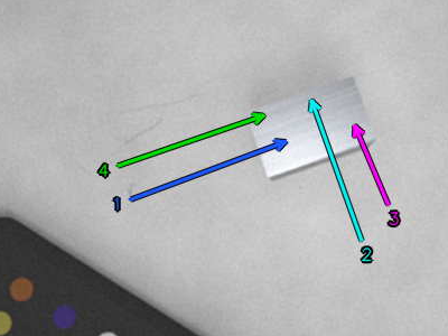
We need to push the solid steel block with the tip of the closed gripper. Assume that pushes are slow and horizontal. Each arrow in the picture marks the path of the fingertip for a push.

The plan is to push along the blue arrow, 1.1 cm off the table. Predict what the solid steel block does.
It slides along with almost no turn.
